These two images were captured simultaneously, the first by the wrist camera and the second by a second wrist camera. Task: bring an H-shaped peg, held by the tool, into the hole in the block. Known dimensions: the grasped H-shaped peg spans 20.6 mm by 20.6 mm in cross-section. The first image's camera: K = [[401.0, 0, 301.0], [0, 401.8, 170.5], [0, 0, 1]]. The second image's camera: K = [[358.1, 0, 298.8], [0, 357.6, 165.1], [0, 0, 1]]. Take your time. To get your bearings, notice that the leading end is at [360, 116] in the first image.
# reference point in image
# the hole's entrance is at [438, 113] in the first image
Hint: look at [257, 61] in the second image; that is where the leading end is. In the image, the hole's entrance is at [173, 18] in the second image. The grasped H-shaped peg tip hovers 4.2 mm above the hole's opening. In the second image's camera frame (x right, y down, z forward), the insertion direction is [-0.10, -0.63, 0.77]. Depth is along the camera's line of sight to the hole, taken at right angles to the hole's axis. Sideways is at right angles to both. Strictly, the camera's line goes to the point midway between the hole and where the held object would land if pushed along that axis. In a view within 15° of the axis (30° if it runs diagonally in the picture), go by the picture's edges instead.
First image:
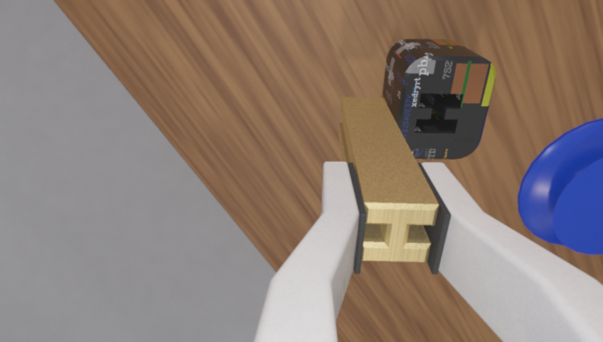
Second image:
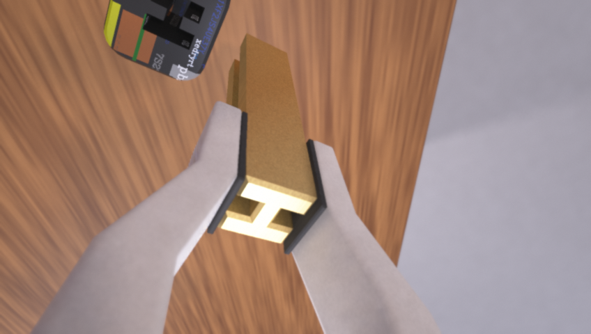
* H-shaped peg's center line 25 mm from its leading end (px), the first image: [366, 136]
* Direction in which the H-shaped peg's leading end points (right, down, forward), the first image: [0.02, -0.47, 0.88]
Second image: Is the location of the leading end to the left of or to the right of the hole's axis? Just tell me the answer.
Right
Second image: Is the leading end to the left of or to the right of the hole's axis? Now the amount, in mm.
40.2 mm right
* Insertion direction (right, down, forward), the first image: [0.00, -0.48, 0.88]
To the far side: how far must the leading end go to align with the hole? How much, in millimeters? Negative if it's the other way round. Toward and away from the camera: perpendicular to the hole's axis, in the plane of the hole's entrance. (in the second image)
-6.0
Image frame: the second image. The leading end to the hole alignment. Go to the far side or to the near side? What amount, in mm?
6.0 mm to the near side
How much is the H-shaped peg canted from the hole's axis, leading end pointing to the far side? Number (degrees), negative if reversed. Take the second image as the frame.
-1
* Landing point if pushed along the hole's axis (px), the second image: [257, 57]
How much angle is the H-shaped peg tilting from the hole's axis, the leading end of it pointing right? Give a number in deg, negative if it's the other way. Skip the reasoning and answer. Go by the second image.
-1
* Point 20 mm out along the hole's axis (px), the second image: [164, 34]
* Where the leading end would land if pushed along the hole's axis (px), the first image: [358, 113]
